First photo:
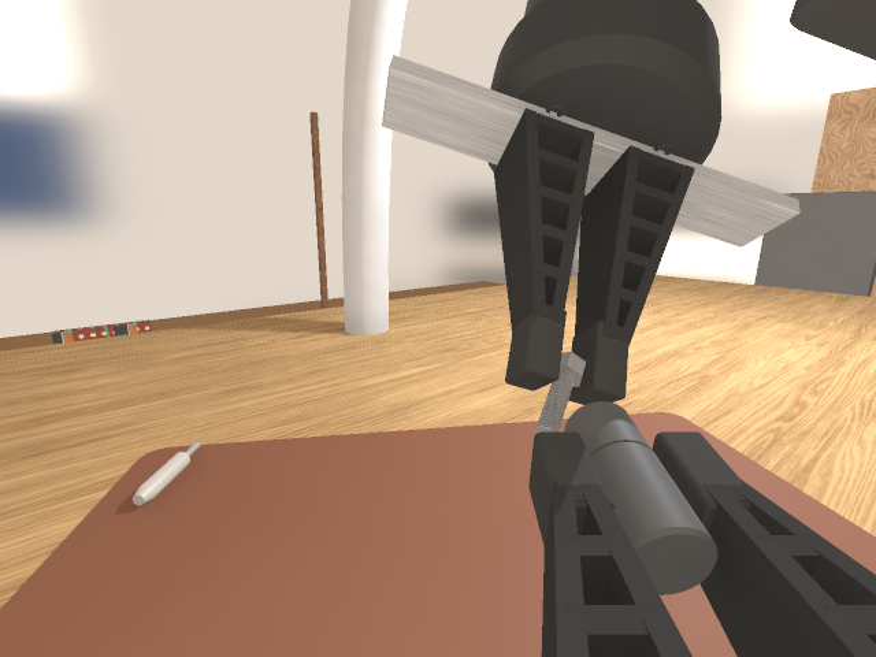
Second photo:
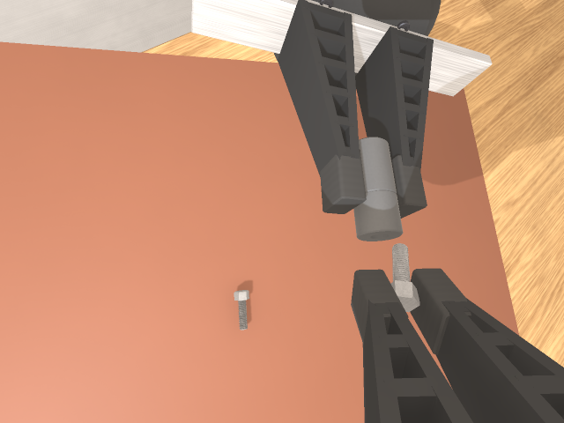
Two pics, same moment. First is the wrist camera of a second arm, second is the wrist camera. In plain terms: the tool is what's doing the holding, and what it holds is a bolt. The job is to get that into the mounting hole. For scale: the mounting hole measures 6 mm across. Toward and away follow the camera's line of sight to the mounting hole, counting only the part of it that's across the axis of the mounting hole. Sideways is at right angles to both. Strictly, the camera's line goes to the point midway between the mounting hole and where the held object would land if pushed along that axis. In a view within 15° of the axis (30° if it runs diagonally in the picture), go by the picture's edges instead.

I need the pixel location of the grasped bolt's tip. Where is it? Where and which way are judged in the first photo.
(546, 433)

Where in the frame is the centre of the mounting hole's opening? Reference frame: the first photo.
(596, 428)

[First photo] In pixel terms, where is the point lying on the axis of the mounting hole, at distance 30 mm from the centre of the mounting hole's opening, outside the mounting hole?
(561, 361)

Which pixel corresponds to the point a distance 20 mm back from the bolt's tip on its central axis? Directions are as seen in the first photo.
(567, 367)

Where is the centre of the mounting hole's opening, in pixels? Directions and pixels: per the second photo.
(379, 236)

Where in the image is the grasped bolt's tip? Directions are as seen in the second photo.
(399, 248)

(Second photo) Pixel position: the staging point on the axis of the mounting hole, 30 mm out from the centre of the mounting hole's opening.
(393, 339)

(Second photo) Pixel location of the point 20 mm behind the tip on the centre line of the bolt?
(402, 298)

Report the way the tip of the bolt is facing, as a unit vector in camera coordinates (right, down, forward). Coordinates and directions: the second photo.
[0.27, -0.62, 0.73]

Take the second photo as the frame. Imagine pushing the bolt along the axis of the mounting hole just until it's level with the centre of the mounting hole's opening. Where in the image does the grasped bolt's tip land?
(398, 240)

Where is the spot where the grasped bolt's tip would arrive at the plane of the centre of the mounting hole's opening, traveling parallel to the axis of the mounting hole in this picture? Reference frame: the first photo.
(548, 441)

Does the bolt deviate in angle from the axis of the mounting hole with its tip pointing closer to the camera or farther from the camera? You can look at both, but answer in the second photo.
Farther

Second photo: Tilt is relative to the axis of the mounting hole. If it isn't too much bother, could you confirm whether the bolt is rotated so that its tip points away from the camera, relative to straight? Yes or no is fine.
Yes

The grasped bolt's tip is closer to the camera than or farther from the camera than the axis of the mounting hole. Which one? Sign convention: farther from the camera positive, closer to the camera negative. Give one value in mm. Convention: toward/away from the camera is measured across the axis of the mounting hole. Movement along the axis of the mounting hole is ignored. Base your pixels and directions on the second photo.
8.8

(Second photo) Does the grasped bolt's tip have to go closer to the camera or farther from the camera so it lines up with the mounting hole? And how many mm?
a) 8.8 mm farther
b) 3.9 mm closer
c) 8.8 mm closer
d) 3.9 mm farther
c

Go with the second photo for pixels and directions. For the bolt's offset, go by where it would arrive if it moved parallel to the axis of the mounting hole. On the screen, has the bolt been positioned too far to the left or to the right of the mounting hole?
It has been positioned too far to the right.

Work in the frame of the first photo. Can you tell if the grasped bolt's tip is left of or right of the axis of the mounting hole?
Left

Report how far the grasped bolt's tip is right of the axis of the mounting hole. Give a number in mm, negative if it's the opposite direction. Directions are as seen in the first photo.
-10.4
